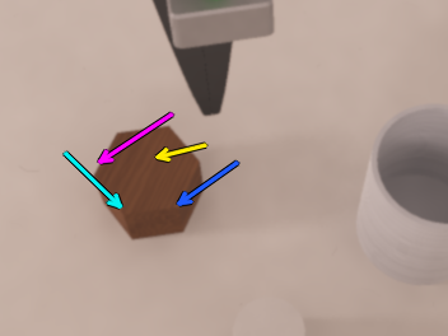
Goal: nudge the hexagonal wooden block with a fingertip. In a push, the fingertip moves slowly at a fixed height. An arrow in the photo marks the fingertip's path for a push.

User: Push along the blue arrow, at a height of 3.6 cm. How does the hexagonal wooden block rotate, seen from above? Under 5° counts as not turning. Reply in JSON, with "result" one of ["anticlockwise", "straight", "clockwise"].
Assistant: {"result": "clockwise"}
